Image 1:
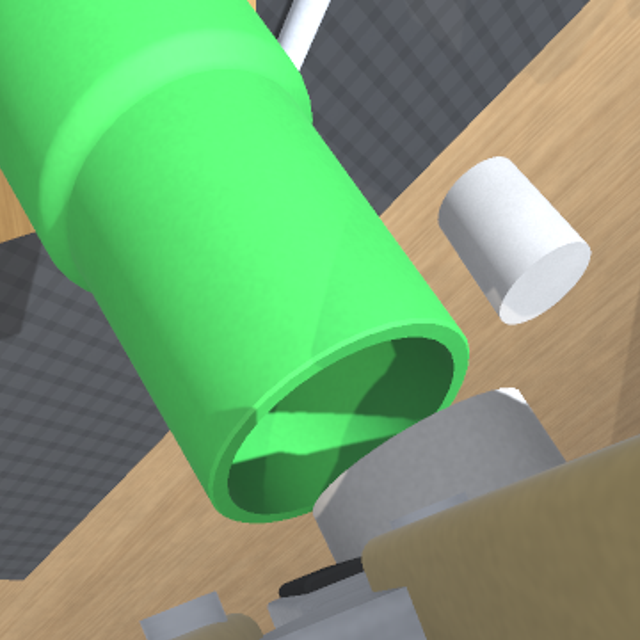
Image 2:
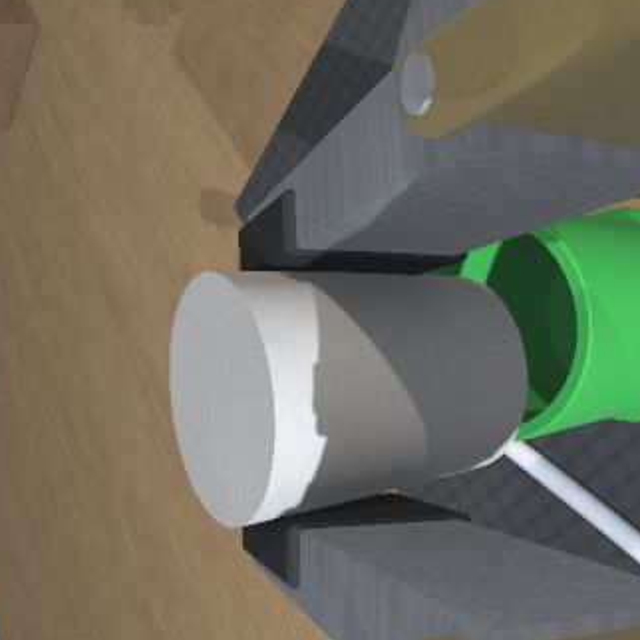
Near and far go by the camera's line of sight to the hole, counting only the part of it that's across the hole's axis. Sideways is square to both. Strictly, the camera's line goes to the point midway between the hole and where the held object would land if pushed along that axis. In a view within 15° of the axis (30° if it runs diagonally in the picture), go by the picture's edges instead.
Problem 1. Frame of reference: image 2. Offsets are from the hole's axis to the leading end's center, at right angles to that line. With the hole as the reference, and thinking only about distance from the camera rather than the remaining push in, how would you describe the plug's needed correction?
Closer to the camera

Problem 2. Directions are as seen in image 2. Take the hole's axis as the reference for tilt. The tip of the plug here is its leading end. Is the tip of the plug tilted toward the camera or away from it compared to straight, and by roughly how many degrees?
Toward the camera, 10°

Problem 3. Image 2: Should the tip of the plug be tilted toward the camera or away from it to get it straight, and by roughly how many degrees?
Away from the camera, 10°

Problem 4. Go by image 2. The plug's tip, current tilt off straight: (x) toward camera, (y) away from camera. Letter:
x

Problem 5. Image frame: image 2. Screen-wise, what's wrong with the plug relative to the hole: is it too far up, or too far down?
It's too far down on the screen.

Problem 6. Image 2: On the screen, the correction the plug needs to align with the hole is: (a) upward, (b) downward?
(a) upward
